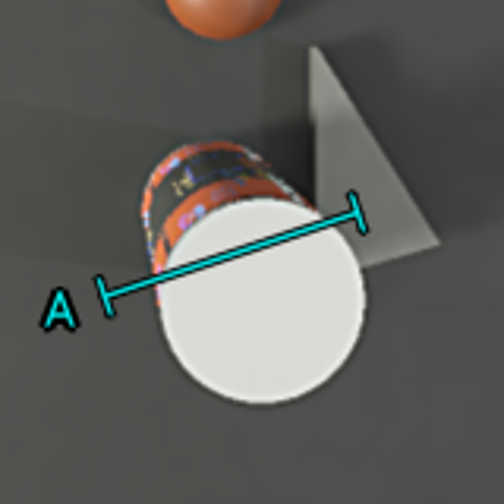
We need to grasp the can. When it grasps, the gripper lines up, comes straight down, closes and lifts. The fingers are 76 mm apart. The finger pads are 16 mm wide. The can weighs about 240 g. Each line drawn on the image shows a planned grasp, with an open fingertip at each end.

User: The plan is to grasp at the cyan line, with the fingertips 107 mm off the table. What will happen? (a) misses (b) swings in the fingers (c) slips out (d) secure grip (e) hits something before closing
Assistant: d
